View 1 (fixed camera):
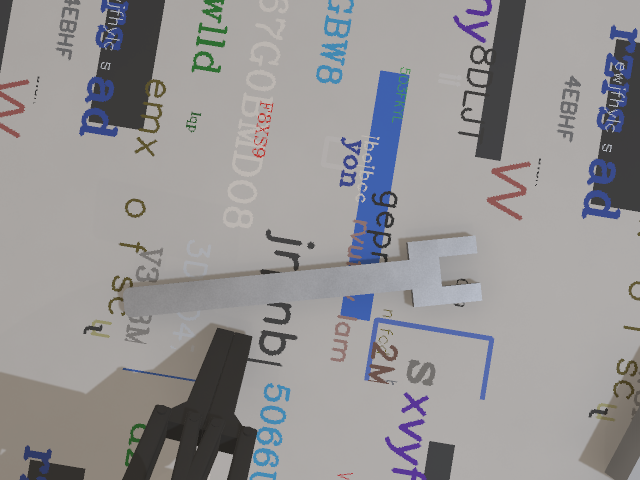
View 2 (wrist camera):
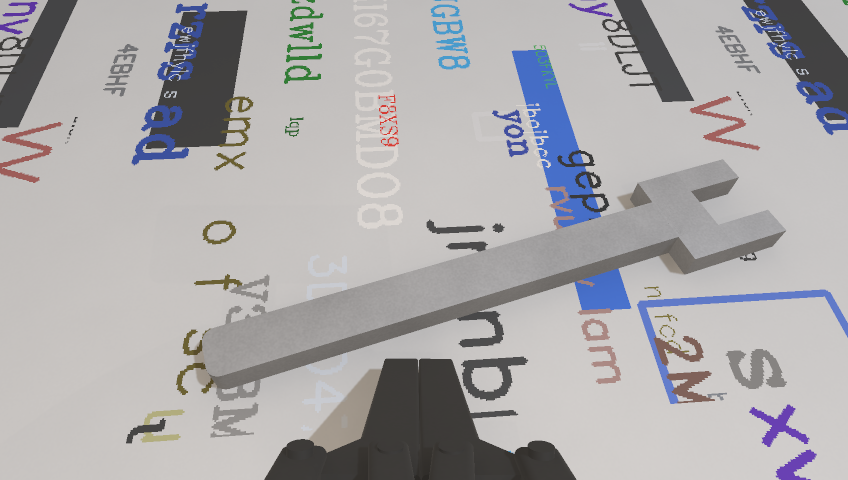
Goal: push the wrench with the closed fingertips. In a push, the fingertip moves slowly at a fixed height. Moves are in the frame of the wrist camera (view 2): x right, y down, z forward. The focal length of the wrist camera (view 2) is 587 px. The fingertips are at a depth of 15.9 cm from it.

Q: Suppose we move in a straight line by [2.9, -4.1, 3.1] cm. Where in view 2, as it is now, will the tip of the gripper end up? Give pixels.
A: [508, 231]

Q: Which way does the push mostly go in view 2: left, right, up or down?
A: up

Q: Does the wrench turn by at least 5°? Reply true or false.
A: true

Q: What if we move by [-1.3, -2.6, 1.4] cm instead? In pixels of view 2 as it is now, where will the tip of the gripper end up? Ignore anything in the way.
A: [375, 280]

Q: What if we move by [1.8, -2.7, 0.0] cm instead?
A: [486, 282]

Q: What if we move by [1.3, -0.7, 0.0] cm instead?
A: [468, 355]
